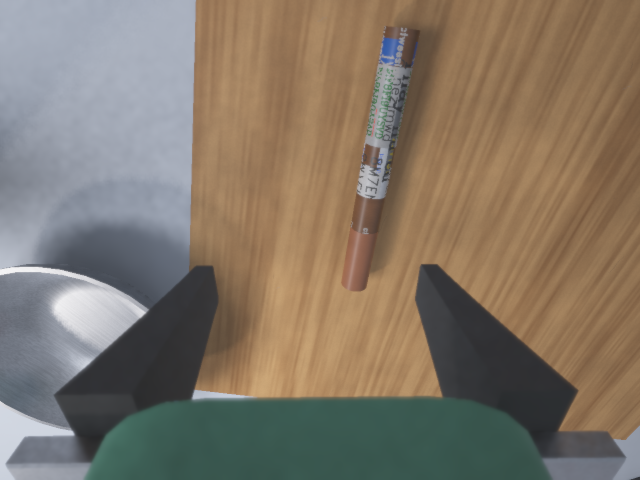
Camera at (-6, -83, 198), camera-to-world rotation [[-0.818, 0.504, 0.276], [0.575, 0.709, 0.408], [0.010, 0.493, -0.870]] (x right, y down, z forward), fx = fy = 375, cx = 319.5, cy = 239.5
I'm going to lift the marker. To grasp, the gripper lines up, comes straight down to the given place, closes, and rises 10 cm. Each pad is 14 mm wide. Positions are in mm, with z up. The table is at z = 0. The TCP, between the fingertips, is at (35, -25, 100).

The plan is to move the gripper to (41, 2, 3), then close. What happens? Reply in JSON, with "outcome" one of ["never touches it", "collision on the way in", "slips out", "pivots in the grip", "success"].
{"outcome": "success"}
